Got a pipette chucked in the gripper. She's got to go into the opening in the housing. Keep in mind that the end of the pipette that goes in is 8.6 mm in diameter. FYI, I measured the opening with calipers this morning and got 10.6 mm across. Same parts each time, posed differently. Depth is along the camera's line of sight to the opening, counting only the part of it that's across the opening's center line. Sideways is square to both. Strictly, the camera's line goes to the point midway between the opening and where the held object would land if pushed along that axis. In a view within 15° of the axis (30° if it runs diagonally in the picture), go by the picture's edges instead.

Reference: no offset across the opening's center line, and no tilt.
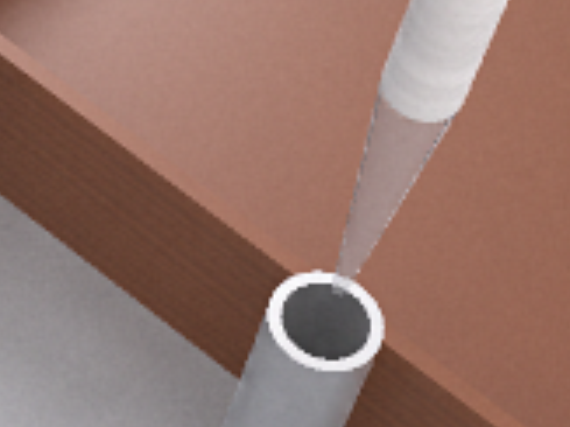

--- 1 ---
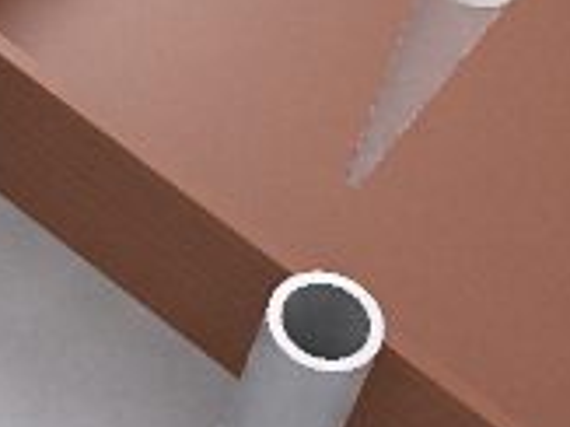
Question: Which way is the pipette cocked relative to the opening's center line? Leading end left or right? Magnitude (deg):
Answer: 5° left

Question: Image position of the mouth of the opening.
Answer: [325, 321]

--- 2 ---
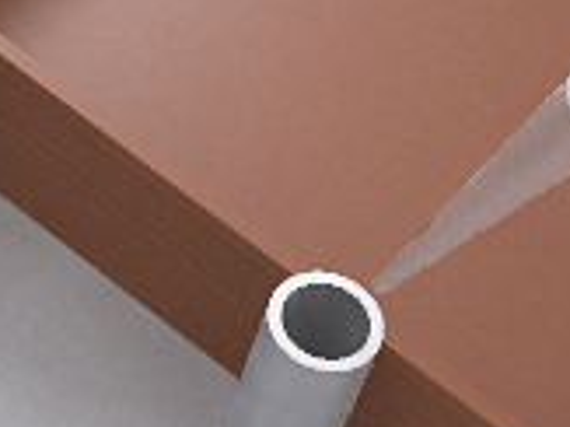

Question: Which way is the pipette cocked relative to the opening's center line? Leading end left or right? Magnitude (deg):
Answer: 20° left

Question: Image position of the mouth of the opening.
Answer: [325, 321]

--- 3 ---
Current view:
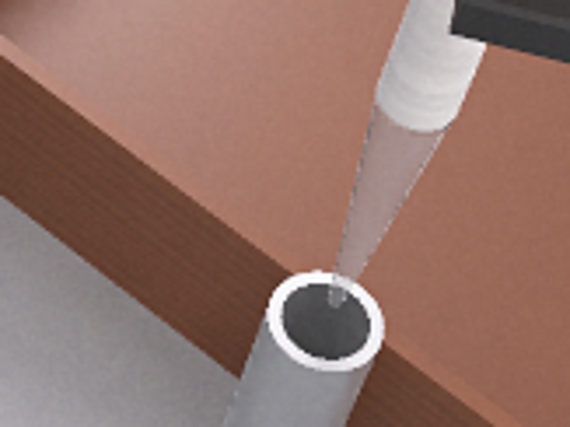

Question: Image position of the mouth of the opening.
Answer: [325, 321]

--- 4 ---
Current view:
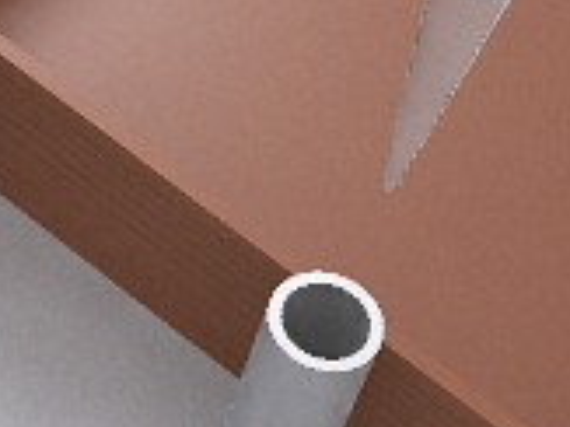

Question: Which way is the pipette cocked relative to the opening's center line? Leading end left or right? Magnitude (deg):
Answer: 0°

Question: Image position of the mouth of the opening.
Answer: [325, 321]

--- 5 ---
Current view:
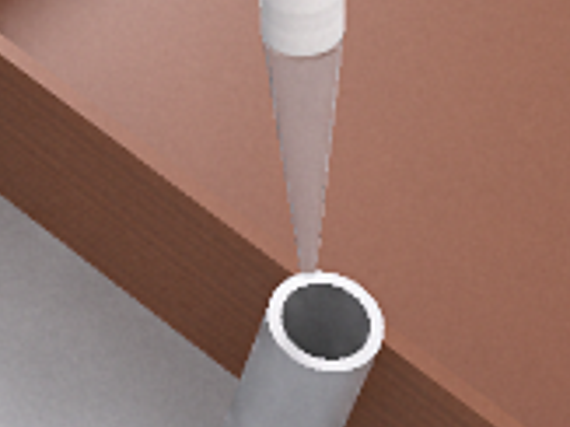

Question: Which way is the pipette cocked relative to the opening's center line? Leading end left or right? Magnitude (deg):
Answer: 15° right

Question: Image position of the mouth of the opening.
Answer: [325, 321]

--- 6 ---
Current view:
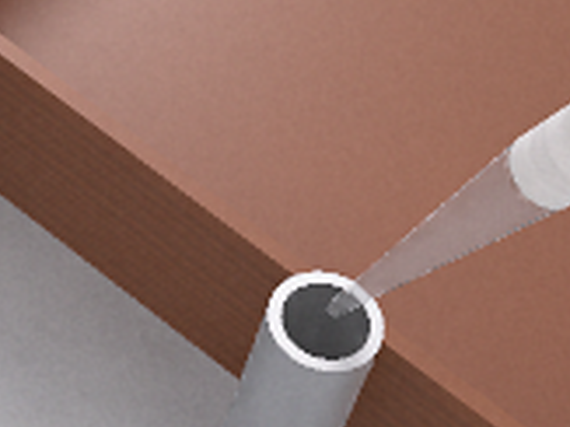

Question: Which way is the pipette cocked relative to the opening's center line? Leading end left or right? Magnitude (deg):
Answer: 22° left

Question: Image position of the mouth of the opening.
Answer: [325, 321]
